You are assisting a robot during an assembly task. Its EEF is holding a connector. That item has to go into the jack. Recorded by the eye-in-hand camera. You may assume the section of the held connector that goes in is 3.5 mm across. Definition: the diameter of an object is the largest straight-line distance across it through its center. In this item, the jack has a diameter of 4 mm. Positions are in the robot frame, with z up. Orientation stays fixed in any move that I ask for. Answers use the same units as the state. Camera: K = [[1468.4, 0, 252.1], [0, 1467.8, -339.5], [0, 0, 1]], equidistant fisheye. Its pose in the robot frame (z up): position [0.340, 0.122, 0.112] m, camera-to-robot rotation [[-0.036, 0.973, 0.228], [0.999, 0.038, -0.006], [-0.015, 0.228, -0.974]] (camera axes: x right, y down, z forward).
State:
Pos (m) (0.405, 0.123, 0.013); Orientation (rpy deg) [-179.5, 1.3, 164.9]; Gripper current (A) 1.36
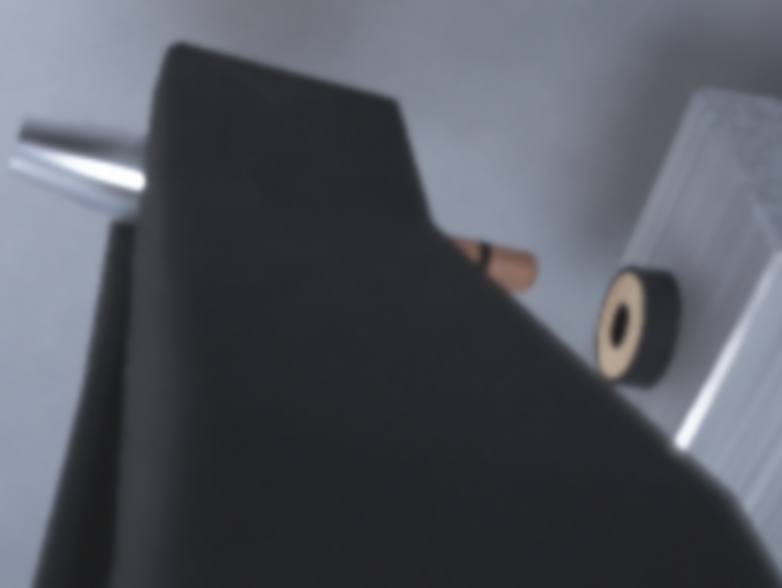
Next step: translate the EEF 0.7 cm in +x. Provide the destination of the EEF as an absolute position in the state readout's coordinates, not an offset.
(0.412, 0.123, 0.013)

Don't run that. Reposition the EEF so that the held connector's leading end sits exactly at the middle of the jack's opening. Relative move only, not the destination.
(0.004, 0.007, 0.002)
